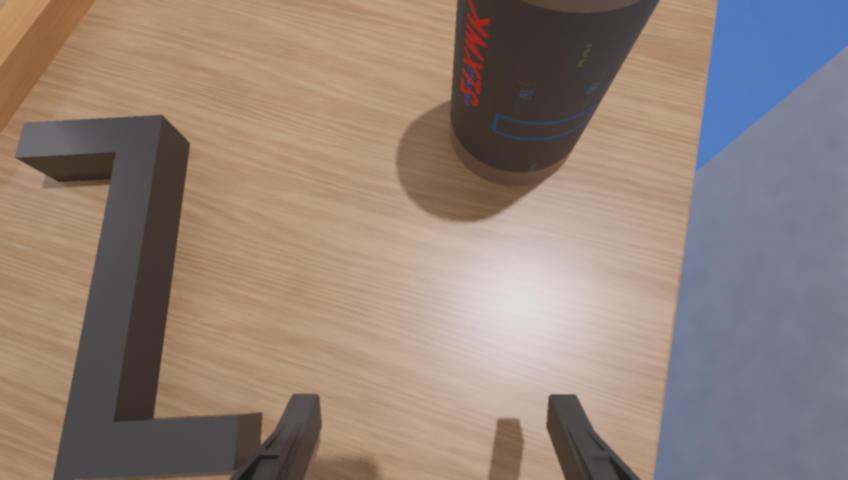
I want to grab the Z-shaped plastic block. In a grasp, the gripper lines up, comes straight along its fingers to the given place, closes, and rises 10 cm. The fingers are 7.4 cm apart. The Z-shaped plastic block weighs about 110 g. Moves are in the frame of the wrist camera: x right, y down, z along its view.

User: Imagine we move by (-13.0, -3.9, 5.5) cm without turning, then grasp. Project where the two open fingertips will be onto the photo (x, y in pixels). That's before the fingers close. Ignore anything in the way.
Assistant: (63, 277) and (224, 277)

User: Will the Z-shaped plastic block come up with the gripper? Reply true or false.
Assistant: true
